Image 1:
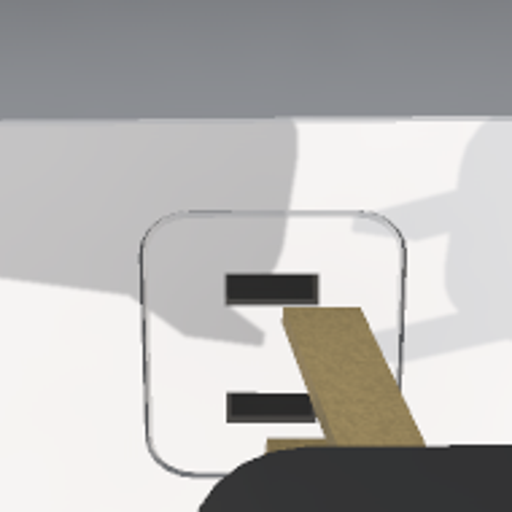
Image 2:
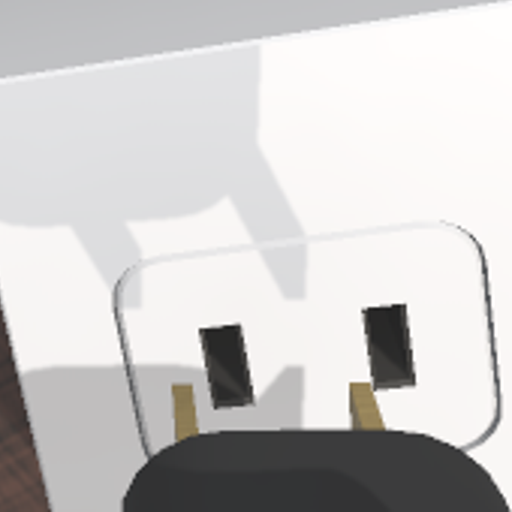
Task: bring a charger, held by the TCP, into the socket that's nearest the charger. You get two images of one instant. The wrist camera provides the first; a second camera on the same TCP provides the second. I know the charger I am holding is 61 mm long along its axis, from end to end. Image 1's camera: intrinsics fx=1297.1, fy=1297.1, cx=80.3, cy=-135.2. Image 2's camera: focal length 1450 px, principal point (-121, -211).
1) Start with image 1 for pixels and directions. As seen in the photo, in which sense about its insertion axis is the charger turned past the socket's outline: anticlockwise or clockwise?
clockwise
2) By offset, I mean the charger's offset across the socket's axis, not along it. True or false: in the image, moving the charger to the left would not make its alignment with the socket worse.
True
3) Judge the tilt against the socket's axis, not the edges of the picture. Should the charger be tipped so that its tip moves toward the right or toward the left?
Its tip should move toward the right.
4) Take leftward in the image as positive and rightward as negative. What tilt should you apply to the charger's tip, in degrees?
-8.4°
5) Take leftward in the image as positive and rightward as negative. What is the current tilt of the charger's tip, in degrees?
8.4°
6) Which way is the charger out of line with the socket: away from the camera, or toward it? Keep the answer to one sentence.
It is out of line toward the camera.
